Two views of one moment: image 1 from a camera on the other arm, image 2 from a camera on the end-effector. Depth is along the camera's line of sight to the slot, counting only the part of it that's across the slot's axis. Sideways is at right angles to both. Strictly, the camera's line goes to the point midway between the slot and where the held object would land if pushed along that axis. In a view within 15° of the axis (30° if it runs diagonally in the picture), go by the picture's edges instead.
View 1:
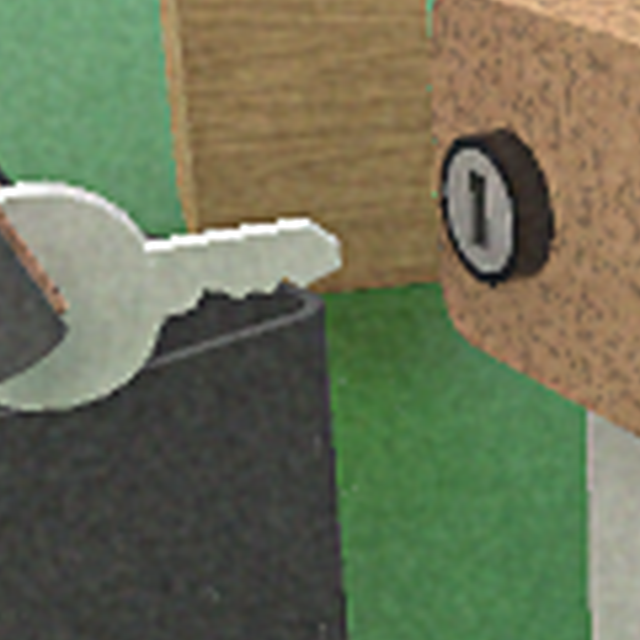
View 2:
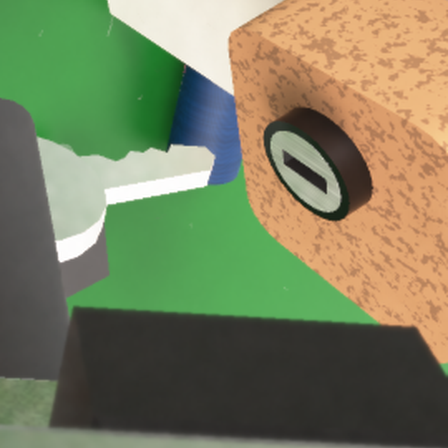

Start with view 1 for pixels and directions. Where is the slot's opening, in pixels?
(479, 211)
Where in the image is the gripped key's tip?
(338, 252)
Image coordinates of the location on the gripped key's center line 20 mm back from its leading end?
(160, 279)
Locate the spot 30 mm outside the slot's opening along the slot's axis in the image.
(236, 262)
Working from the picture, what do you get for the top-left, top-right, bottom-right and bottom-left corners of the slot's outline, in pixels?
(469, 170), (485, 176), (488, 252), (472, 244)
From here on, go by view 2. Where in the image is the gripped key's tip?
(208, 159)
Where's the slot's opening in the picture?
(304, 171)
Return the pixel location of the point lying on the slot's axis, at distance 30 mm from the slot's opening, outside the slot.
(146, 273)
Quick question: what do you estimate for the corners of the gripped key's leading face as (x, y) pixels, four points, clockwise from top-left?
(205, 146), (215, 156), (211, 171), (201, 161)
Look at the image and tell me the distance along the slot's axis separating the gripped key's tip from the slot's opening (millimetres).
13.5 mm
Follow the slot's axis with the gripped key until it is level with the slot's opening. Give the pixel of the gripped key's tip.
(278, 114)
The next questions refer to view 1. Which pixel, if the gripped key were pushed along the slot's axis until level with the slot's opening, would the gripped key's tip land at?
(441, 230)
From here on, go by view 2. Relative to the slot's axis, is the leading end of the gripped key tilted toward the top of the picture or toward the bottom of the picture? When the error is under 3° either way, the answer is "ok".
Down
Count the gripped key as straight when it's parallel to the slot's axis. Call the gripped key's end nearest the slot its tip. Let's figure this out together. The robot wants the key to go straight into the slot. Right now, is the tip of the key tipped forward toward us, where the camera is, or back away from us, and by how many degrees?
Back away from us, 15 degrees.
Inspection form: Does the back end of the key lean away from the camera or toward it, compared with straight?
The back end leans 15° toward the camera.
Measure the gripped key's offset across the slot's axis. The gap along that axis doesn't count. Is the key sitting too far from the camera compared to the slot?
No
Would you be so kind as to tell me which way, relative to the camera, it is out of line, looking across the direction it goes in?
Toward the camera
